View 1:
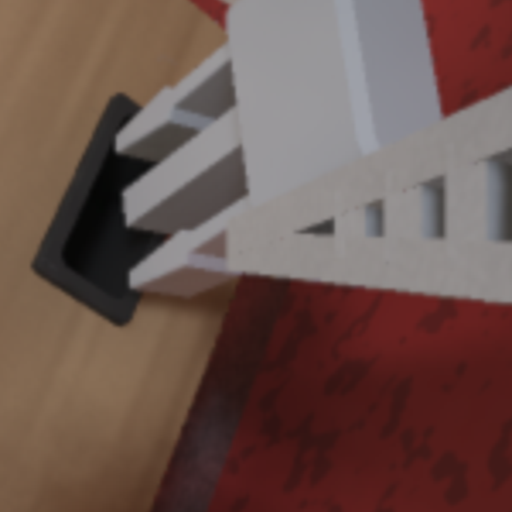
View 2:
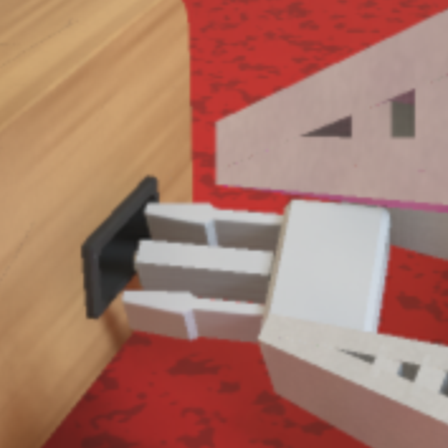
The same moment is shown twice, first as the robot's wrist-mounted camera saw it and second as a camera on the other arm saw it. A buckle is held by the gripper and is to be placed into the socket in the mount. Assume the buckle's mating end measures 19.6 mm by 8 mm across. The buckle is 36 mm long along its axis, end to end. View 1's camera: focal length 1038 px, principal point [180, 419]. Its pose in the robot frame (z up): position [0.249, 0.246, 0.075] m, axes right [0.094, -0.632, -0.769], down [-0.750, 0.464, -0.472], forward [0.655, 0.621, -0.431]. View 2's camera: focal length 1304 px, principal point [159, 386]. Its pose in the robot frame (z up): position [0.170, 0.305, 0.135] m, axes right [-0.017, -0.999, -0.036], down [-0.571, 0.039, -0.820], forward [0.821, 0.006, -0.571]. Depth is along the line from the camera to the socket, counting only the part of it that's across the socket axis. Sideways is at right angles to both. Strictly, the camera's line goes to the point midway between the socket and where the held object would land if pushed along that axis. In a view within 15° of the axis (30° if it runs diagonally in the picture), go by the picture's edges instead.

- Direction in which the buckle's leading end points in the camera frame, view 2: [-0.97, -0.12, 0.23]
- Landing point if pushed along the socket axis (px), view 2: [129, 264]
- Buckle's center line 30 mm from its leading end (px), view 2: [340, 285]
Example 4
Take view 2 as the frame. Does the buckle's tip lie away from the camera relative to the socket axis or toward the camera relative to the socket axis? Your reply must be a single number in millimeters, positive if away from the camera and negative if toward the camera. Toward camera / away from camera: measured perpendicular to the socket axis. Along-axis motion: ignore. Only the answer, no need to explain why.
1
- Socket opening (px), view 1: [125, 205]
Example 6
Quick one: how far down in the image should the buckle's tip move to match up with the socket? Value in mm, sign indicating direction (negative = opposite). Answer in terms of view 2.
-3
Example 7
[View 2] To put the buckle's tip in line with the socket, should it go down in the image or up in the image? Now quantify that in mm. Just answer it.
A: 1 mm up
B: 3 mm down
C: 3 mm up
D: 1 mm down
C
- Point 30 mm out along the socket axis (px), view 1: [298, 103]
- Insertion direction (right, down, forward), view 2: [-0.92, -0.20, 0.34]
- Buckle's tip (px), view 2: [139, 265]
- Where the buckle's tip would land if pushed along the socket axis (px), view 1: [145, 221]
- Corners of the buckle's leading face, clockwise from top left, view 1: [114, 136], [173, 150], [190, 297], [130, 288]
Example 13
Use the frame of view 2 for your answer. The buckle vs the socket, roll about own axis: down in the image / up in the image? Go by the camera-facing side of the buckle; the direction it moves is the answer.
Down
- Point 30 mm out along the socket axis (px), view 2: [323, 280]
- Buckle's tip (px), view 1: [153, 217]
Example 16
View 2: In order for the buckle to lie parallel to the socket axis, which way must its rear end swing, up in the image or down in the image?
Down
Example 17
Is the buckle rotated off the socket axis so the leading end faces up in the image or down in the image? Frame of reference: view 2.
Down
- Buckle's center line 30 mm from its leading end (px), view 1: [346, 80]
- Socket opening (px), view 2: [129, 246]
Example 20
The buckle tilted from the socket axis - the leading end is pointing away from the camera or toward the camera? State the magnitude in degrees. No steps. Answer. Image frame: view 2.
Toward, 7°
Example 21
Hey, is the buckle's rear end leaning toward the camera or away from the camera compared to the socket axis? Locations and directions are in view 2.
Away
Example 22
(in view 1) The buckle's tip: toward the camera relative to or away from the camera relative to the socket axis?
Away
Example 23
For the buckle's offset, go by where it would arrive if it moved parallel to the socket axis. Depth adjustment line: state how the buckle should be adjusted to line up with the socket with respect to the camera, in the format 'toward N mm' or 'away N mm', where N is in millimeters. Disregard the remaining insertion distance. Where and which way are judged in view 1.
toward 1 mm
